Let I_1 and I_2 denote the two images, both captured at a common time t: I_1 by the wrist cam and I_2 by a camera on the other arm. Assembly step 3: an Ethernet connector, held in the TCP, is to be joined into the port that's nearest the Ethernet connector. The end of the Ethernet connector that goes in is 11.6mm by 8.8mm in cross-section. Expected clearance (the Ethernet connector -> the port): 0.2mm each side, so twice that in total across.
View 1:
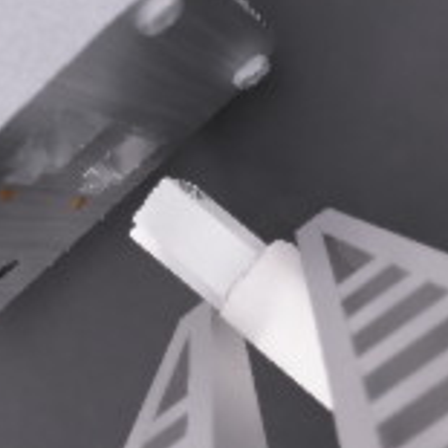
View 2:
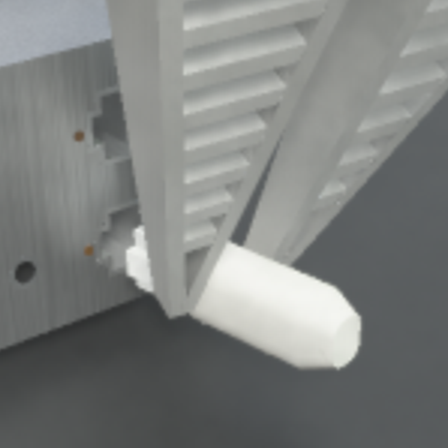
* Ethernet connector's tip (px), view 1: (161, 199)
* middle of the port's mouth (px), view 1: (126, 157)
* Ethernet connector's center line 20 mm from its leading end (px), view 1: (283, 302)
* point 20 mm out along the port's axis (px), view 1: (226, 279)
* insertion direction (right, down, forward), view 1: [-0.62, -0.76, 0.19]
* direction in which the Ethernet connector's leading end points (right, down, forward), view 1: [-0.74, -0.63, 0.22]
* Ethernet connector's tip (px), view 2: (147, 251)
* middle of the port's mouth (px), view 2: (126, 237)
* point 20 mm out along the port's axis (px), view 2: (189, 278)
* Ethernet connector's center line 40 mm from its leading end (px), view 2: (315, 327)
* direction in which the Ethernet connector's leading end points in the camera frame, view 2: [-0.76, -0.40, 0.51]
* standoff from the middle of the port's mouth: 7.0 mm
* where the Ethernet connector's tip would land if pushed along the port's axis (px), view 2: (126, 237)
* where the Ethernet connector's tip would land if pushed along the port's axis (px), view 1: (126, 157)
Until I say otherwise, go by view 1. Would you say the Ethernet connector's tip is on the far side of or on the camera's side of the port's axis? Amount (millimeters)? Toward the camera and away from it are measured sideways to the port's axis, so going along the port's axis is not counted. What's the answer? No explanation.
0.0 mm
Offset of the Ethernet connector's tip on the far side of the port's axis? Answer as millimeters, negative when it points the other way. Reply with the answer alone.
0.0
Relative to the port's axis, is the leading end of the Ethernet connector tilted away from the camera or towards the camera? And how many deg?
away, 2 degrees
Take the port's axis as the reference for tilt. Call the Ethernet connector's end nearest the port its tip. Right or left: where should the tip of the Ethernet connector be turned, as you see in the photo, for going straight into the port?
right
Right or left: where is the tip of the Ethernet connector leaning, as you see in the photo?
left
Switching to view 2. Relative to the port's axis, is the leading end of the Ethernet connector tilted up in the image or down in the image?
down
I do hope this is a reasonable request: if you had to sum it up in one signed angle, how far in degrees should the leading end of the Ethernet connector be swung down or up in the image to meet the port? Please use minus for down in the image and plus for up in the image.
+7°
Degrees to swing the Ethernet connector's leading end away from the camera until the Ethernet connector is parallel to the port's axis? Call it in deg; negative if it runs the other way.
8
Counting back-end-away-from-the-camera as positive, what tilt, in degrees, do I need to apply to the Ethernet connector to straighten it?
-8 degrees
